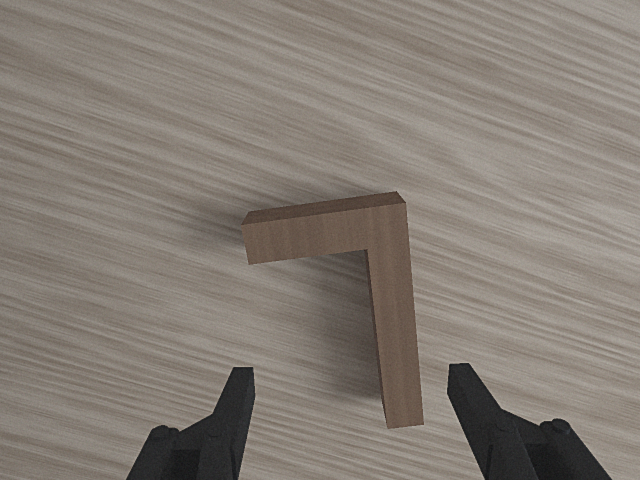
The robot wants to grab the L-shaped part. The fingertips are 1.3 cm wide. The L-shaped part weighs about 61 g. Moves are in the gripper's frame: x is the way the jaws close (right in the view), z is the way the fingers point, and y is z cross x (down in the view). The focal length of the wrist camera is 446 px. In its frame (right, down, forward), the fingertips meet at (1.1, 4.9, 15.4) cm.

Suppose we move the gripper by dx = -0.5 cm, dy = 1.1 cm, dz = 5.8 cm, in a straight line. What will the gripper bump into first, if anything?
Nothing
